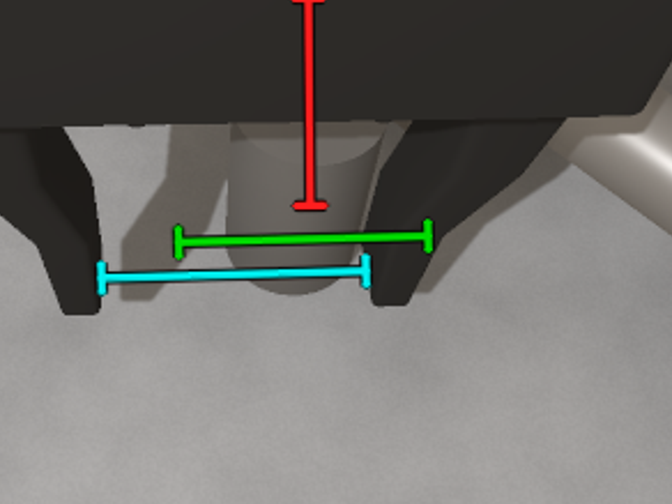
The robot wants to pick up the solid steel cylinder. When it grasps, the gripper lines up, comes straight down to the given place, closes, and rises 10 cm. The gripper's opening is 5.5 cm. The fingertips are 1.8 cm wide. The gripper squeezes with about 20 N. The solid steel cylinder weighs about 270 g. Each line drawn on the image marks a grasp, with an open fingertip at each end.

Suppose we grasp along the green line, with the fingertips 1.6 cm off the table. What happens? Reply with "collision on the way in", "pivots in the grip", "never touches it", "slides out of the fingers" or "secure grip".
secure grip
